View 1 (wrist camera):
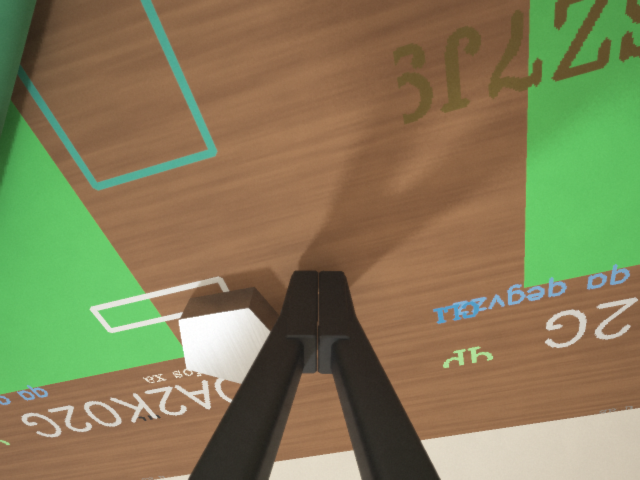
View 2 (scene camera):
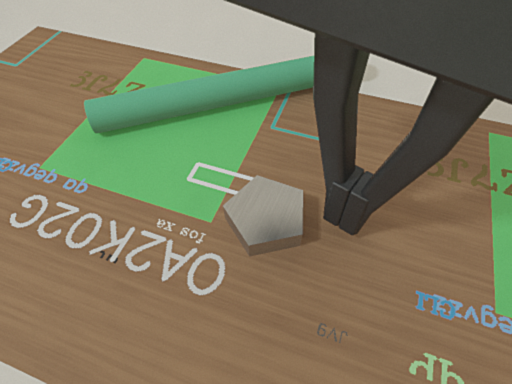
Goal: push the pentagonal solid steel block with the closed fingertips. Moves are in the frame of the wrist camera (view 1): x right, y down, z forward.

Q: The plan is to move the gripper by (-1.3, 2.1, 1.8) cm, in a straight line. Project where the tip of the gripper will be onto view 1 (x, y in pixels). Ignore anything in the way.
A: (288, 330)

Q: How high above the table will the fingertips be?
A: -0.1 cm

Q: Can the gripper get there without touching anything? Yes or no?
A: No
